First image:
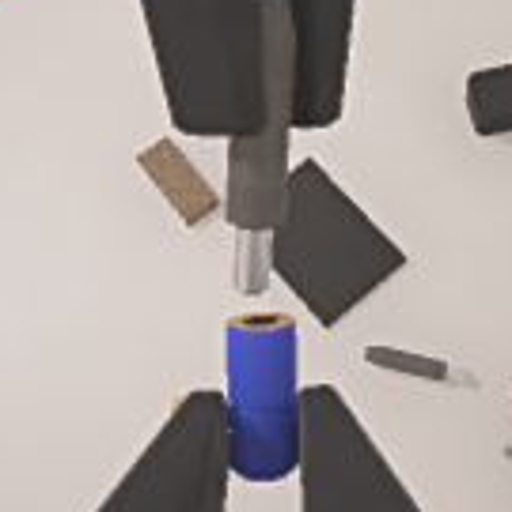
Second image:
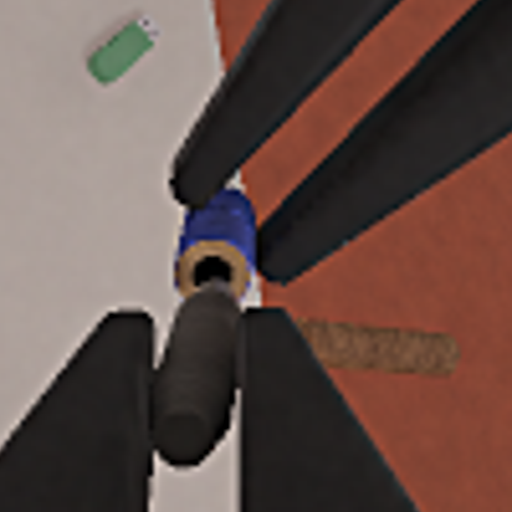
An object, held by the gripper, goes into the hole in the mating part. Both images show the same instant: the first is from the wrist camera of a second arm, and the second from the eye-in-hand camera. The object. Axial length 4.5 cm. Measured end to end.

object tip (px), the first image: x=250, y=291
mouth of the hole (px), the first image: x=260, y=320
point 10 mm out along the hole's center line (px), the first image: x=258, y=256
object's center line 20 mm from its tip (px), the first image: x=257, y=162
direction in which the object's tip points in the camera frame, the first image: [-0.07, 0.98, 0.17]
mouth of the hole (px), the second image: x=212, y=275
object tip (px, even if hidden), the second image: x=215, y=297
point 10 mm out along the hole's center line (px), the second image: x=208, y=305
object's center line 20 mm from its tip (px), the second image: x=203, y=349
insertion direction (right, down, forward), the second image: [-0.02, -0.21, 0.98]
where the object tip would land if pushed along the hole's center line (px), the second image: x=217, y=284
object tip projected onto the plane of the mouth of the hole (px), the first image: x=251, y=320
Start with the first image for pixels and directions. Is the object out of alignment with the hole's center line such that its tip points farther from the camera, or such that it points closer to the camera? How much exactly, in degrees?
4 degrees farther
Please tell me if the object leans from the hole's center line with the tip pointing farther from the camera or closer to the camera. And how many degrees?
4 degrees farther
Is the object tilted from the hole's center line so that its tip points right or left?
left
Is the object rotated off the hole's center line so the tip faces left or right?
left
